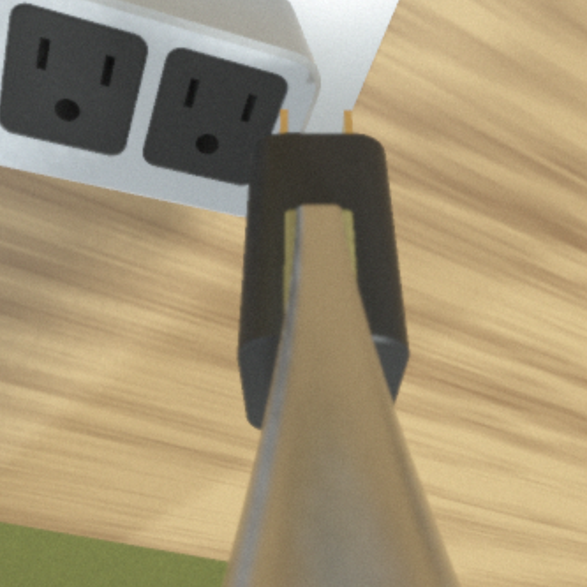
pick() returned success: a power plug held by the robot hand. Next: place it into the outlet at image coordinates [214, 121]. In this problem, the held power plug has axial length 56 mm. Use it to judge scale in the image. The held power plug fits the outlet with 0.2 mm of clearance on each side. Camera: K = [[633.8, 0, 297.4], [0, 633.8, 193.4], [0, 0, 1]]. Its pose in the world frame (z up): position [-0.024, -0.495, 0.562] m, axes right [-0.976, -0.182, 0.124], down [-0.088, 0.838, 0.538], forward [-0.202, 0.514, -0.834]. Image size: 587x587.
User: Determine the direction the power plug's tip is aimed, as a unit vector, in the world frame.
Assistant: [-0.06, -0.31, -0.95]
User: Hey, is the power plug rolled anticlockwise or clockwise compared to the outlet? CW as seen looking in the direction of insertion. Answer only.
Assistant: anticlockwise
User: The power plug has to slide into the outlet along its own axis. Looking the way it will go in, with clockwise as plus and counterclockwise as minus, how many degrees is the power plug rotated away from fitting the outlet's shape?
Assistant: -20°
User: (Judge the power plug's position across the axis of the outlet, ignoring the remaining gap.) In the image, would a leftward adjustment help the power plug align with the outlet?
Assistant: Yes
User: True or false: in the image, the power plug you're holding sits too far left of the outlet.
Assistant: False
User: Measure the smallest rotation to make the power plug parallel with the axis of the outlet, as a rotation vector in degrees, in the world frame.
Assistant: [18, -4, 0]
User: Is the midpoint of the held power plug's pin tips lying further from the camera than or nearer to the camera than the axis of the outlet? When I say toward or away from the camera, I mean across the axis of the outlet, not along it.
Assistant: further
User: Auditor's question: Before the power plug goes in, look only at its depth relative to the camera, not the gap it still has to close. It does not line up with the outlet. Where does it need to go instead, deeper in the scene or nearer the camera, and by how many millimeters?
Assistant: Nearer the camera, 3 mm
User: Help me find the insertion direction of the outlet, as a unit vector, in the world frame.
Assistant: [0.00, 0.00, -1.00]
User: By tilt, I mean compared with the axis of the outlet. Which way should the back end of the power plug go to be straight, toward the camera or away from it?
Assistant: Toward the camera, by 16°.
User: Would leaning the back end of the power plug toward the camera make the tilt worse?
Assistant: No
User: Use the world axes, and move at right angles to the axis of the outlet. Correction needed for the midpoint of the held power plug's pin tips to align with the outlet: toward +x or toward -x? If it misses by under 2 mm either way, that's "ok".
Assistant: +x
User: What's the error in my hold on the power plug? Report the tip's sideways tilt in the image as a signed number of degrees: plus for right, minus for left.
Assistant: 9°
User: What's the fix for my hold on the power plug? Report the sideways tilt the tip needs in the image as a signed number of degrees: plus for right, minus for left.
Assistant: -9°
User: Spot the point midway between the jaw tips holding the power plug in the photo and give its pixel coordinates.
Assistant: (314, 292)
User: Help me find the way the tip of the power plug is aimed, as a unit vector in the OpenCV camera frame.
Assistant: [0.00, -0.77, 0.64]
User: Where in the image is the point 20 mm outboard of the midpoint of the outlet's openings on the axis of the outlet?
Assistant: (215, 167)
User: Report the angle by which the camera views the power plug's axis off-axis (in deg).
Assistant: 45°
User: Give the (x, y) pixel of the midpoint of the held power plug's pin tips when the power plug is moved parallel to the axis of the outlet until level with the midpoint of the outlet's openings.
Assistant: (308, 116)
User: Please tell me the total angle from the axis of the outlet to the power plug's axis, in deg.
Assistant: 19°
